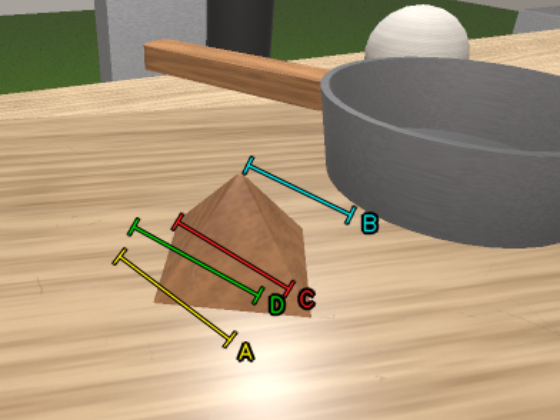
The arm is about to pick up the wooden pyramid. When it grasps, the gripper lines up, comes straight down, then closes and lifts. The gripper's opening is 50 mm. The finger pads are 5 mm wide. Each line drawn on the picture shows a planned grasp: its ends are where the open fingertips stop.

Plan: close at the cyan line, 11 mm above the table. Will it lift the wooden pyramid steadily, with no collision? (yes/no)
no
